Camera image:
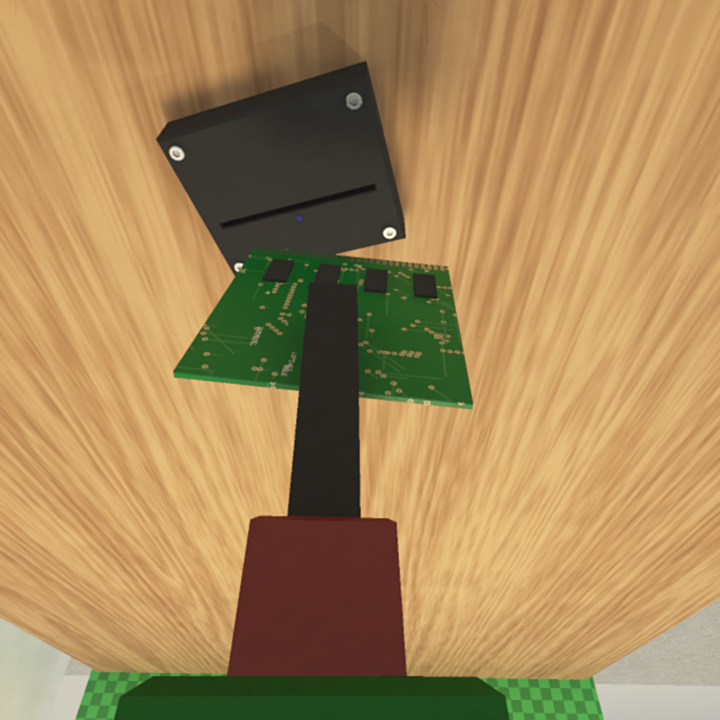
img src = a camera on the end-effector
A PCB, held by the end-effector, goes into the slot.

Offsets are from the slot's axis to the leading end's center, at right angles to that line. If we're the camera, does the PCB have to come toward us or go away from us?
away from us
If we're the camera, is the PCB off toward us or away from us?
toward us
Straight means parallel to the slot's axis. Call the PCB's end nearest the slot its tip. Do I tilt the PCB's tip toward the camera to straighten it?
Yes.
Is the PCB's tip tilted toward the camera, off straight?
No.
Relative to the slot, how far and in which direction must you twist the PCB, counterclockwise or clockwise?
Twist it 20° counterclockwise.
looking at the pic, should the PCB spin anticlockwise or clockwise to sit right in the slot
anticlockwise
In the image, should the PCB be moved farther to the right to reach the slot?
No
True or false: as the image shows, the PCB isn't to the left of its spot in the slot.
True
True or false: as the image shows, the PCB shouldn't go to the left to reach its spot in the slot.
False
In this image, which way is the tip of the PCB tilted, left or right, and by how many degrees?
Right, 5 degrees
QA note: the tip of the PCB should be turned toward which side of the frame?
Left
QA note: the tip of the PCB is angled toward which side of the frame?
Right
